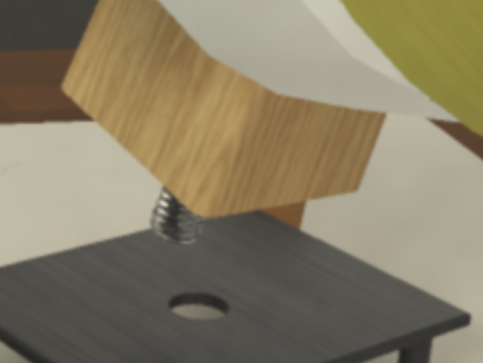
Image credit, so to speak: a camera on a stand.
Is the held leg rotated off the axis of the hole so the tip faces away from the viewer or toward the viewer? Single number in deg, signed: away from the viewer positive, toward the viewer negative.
8
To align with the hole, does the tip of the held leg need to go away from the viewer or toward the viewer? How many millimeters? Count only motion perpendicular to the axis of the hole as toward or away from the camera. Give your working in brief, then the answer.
Tip at [172, 230], hole at [198, 305]
Gap along the axis ≈ 11.9 mm
Pushed straight in, it lands at [166, 301]
Its miss has a component of 1.1 px away from the viewer
Scale that way ≈ 2.83 px/mm
Offset = 1.1 / 2.83 = 0.4 mm
Final answer: toward, 0.4 mm
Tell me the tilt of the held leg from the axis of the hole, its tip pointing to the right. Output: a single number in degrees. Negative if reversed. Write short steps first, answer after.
Tip at [172, 230]
20 mm back along its center line: [218, 119]
If it were straight, that would be at [183, 103]
The difference has a component of 36.1 px to the right
At about 6.92 px/mm, that's 36.1 / 6.92 = 5.2 mm
Its rear end leans asin(5.2 / 20) = 15° that way, so its tip points to the left
Final answer: -15
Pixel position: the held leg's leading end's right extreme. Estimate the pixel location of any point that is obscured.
[197, 237]
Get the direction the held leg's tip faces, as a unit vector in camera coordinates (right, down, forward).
[-0.31, 0.82, 0.49]
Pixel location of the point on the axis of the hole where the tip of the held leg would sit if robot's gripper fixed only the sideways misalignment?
[205, 233]
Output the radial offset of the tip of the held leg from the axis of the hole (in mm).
4.9 mm
